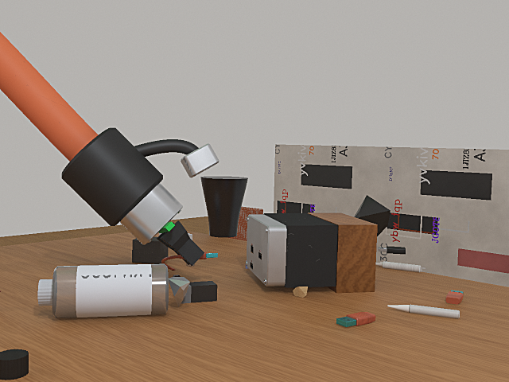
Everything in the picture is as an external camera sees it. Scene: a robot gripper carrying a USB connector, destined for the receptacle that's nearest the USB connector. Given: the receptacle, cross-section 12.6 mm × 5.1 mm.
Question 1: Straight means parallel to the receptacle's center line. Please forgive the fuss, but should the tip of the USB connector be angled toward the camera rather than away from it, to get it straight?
No
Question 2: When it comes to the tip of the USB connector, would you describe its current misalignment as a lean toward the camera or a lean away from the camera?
Toward
